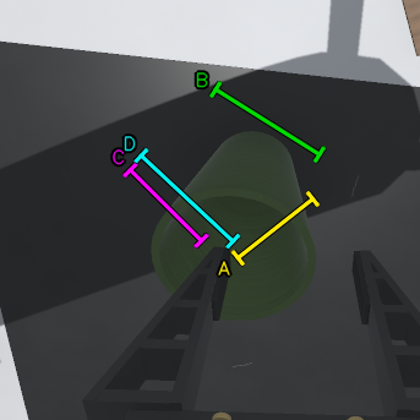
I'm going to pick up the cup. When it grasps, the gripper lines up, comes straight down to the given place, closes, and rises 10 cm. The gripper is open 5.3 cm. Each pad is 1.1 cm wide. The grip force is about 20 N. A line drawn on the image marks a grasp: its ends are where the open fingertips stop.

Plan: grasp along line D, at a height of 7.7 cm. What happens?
It's held firmly, and lifts cleanly.
